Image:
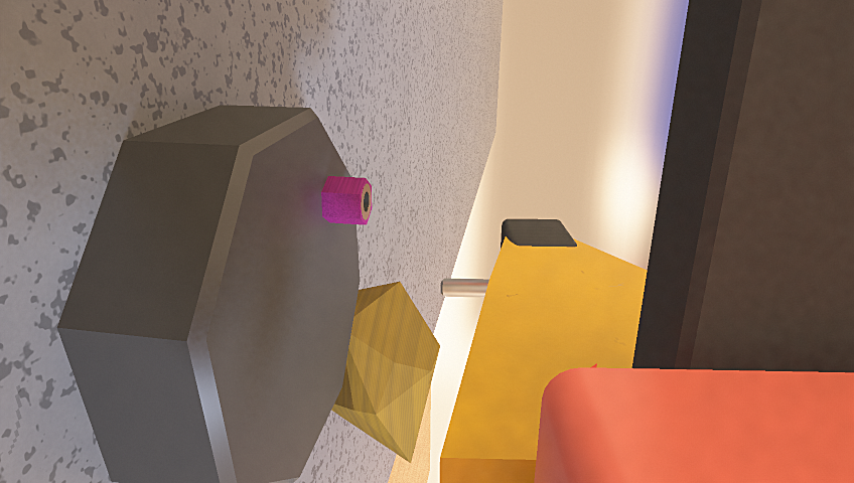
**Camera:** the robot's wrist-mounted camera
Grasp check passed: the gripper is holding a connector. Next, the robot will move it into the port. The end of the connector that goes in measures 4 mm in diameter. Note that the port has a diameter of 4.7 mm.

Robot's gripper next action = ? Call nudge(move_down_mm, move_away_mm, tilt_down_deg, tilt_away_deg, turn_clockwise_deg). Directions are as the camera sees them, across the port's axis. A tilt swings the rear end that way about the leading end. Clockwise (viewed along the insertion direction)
nudge(-17.9, 3.3, 3, 2, 0)
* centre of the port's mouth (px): (366, 201)
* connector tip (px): (441, 287)
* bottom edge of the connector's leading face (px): (441, 293)
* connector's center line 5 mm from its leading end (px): (464, 287)
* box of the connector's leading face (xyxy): [440, 280, 442, 293]
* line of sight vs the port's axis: 74.4 degrees
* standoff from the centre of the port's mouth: 19 mm
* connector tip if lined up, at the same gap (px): (448, 206)
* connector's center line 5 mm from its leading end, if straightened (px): (464, 289)
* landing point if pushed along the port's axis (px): (356, 280)
